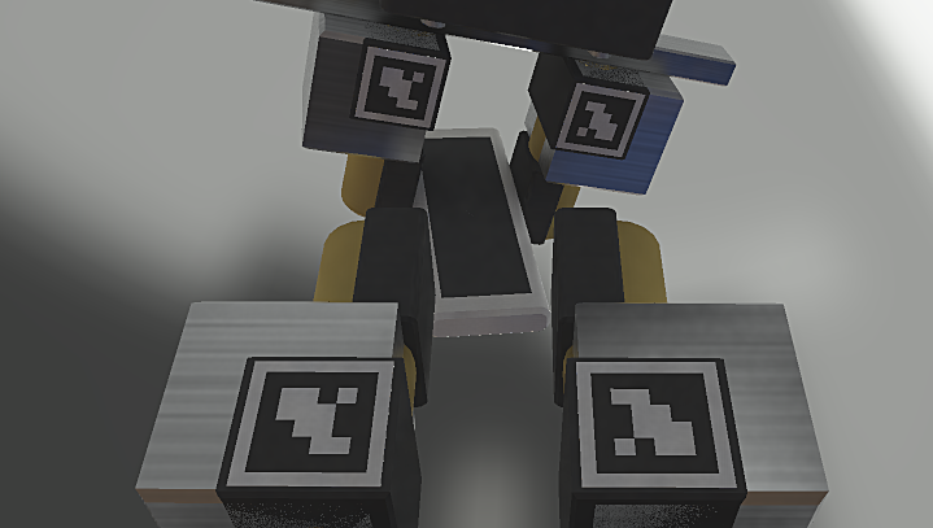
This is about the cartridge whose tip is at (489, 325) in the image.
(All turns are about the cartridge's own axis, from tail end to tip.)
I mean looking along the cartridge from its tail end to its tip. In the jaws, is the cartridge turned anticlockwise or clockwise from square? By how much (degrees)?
12° clockwise
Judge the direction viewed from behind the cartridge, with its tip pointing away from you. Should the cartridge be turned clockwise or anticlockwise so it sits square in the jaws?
Anticlockwise
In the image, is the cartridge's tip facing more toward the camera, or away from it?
Toward
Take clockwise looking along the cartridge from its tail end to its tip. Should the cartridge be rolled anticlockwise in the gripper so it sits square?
Yes
